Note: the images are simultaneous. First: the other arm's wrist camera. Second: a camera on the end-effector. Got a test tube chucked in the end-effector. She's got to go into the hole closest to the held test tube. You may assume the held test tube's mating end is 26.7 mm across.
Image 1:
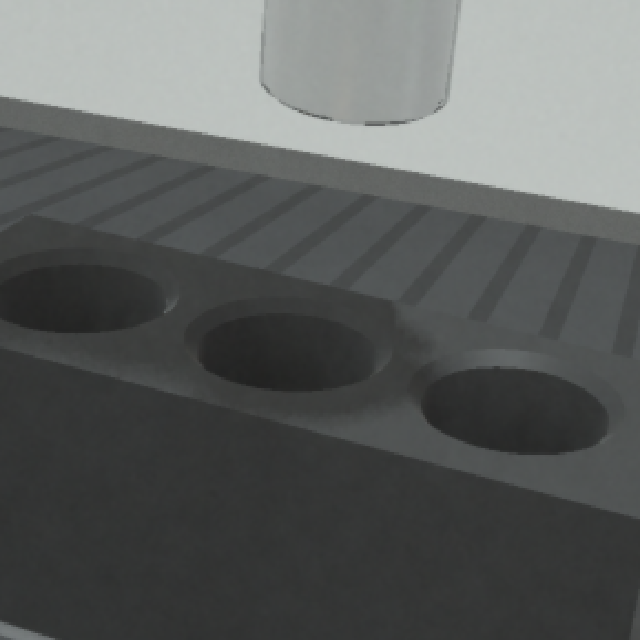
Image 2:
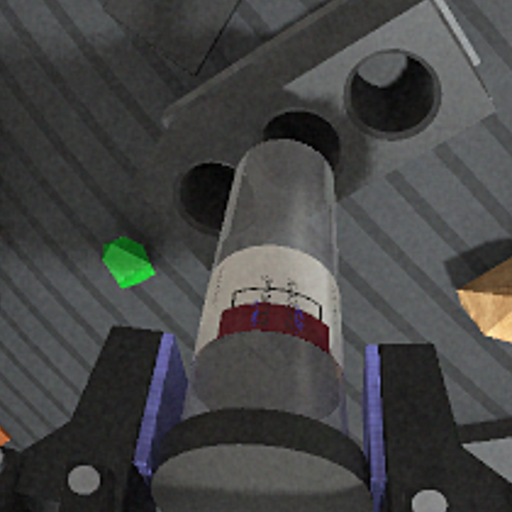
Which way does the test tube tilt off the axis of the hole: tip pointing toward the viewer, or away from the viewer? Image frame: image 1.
away

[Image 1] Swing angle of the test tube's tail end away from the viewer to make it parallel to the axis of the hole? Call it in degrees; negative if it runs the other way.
+3

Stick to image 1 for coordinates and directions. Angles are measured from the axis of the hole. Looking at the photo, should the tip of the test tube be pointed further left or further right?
It should be pointed further right.

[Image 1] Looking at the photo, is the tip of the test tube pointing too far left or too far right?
It's pointing too far left.

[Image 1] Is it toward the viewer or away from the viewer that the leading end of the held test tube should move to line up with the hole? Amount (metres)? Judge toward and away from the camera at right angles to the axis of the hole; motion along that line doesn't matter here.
0.0055 m toward

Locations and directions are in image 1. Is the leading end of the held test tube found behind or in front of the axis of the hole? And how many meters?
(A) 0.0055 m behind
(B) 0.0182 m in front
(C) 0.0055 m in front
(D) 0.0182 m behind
A

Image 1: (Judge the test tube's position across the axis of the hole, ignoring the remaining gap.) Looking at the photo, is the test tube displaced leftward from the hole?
No

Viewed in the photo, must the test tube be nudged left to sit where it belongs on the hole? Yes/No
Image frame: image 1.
Yes
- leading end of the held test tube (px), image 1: (353, 92)
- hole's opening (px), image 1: (288, 341)
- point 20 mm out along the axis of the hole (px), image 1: (294, 216)
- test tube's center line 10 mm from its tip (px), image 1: (360, 21)
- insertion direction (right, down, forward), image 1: [-0.07, 0.84, 0.54]
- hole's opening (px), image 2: (299, 151)
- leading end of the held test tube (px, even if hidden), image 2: (284, 182)
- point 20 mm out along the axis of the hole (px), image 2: (293, 181)
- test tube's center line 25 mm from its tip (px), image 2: (279, 234)
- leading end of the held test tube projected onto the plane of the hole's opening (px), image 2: (297, 125)
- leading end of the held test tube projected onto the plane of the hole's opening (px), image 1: (339, 328)
